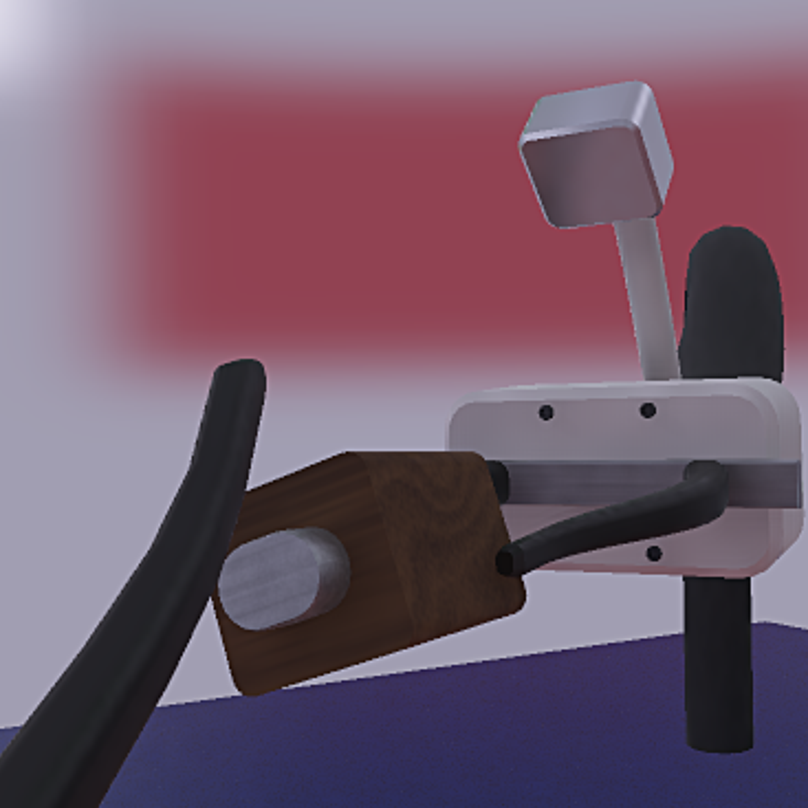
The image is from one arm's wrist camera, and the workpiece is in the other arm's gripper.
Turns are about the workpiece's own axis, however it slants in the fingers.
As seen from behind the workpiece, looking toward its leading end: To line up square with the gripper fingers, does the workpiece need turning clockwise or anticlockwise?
anticlockwise
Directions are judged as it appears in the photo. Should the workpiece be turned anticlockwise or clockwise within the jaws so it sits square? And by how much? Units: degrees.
clockwise, 19°
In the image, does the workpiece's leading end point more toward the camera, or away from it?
toward
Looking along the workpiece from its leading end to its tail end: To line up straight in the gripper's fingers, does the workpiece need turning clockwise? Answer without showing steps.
yes
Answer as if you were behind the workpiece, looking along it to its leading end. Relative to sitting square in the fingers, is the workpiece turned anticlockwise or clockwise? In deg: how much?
clockwise, 19°
